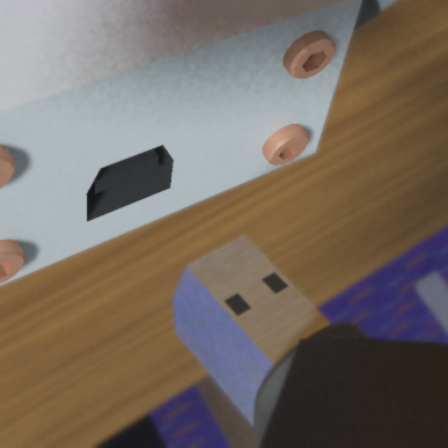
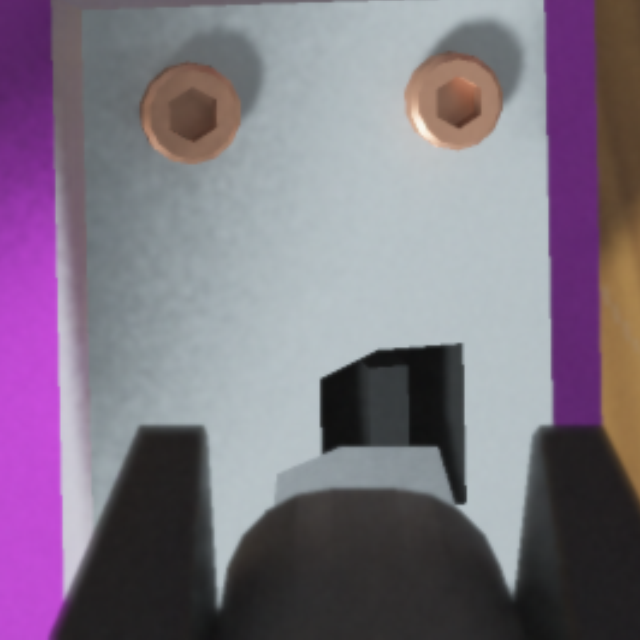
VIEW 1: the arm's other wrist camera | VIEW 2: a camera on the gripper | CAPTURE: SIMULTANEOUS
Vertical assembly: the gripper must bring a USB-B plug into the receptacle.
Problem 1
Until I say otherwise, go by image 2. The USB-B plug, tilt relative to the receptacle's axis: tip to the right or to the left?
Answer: Right

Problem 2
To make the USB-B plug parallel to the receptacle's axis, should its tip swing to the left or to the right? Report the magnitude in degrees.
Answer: Left, 13°

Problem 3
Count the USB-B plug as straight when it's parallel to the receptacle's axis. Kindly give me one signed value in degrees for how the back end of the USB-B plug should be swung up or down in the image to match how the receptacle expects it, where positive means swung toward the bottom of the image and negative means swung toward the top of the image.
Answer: +4°

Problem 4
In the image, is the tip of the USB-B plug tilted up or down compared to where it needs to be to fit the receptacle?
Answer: down
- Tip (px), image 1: [214, 278]
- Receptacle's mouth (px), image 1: [131, 181]
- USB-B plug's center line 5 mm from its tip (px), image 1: [249, 317]
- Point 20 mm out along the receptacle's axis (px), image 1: [236, 355]
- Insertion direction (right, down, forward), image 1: [-0.57, -0.70, 0.43]
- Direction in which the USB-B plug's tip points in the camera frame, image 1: [-0.67, -0.52, 0.54]
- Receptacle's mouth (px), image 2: [393, 429]
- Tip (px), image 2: [357, 535]
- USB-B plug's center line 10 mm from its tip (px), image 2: [362, 601]
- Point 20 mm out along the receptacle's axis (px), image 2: [514, 556]
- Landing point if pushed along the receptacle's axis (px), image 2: [288, 441]
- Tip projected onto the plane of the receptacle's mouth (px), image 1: [131, 145]

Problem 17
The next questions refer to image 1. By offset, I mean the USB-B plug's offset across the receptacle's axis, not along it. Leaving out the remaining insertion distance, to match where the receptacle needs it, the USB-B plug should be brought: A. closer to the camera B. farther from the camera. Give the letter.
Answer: B

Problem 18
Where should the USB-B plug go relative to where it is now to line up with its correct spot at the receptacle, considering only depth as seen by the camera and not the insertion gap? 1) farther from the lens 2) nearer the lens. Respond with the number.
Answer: 1
